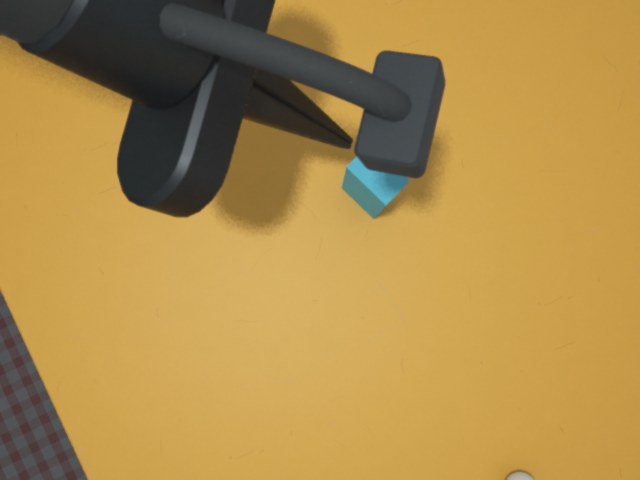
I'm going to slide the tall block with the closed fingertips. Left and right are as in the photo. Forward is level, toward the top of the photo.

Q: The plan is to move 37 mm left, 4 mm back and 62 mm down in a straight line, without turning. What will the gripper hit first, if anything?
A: Nothing
